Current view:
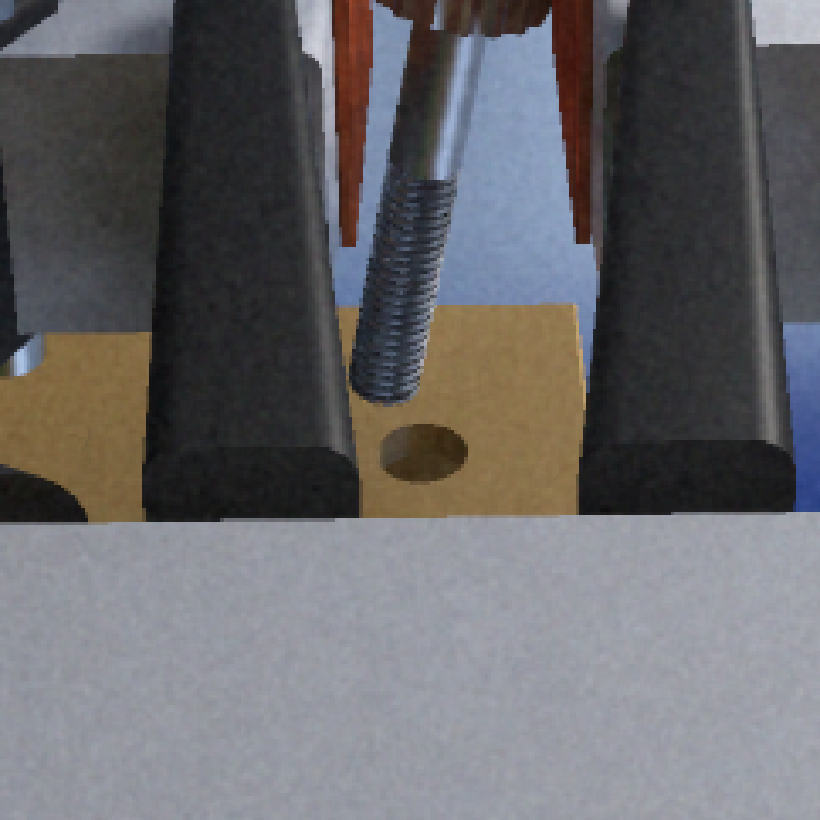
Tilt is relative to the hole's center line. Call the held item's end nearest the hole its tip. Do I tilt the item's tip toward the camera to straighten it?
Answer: Yes.

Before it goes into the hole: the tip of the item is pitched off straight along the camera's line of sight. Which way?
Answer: Away from the lens

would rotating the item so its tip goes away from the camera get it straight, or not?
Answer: no

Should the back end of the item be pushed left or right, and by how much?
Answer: Left, 11°

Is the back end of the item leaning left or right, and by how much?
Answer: Right, 11°

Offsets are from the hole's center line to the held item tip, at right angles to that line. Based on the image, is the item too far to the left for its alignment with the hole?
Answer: Yes

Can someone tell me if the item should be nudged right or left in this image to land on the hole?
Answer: It should be nudged right.

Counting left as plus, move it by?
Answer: -3.1 mm
